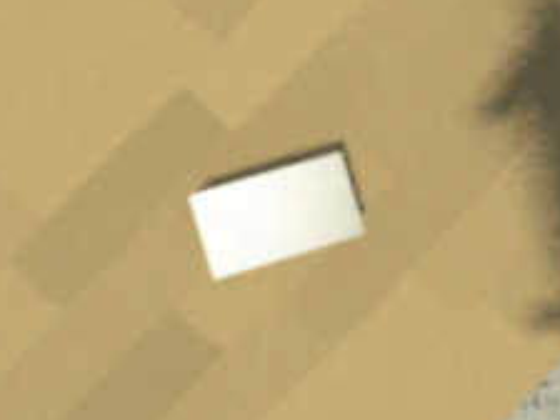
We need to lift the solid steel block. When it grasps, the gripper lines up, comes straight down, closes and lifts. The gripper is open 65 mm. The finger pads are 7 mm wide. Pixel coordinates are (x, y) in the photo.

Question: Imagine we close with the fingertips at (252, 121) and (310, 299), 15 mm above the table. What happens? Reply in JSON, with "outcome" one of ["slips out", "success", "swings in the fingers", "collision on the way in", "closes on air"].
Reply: {"outcome": "success"}
